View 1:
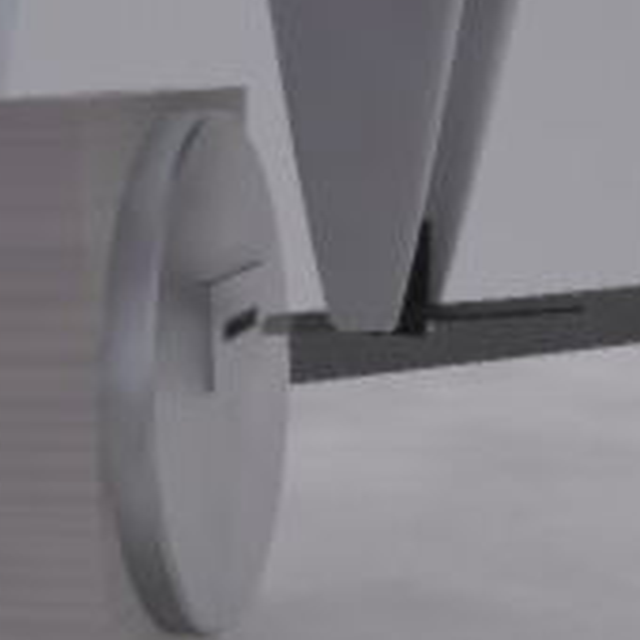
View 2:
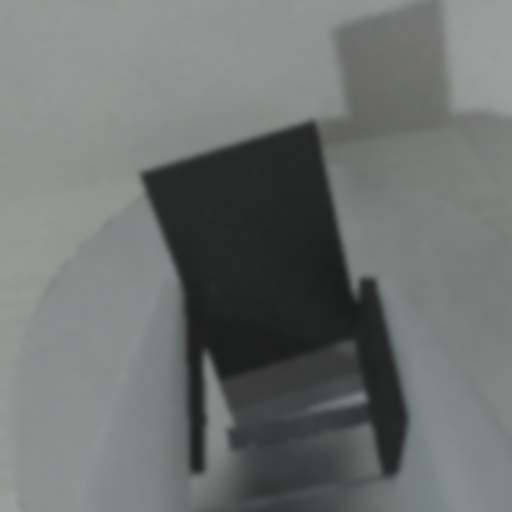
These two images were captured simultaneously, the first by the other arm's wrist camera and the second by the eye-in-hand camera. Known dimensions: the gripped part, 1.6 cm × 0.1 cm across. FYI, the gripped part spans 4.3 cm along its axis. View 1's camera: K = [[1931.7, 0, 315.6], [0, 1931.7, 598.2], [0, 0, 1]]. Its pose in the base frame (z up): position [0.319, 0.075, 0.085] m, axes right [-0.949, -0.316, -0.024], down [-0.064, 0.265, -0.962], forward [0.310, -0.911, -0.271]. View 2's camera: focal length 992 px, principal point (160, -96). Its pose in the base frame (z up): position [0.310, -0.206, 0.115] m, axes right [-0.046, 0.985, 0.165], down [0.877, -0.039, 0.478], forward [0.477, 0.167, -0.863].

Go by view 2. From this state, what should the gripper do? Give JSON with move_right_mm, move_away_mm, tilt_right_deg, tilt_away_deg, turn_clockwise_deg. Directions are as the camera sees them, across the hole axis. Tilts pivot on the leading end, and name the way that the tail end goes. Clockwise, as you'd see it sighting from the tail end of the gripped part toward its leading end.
{"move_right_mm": 0.1, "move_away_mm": 0.0, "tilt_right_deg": 10, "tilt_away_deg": 6, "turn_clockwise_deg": 0}
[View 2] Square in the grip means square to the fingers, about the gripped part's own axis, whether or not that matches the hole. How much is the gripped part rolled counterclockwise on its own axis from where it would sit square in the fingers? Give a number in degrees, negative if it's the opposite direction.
10
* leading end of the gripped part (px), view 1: (264, 325)
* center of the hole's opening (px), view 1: (241, 324)
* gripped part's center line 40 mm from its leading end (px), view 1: (556, 303)
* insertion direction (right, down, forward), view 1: [-0.98, -0.04, 0.22]
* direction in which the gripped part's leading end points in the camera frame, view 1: [-1.00, 0.07, 0.04]
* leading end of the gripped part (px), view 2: (304, 405)
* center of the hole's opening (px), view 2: (304, 423)
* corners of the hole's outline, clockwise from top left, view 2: (226, 428), (375, 399), (382, 418), (231, 448)
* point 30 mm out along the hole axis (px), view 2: (310, 234)
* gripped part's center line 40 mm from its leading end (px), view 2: (233, 168)
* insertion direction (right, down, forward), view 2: [0.05, 0.87, 0.49]
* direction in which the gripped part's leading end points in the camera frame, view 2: [0.24, 0.80, 0.55]
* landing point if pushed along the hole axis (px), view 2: (303, 423)
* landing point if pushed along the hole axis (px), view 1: (241, 324)
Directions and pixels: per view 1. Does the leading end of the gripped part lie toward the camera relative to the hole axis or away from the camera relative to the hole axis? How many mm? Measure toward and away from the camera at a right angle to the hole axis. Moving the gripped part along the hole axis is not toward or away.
away, 0.1 mm
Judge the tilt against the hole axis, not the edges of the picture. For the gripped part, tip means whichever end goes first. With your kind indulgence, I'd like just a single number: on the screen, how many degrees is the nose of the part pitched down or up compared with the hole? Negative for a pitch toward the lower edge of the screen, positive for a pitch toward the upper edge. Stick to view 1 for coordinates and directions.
-4°
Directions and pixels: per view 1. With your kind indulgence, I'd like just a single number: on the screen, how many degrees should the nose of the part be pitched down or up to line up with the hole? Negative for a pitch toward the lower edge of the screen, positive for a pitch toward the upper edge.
+4°
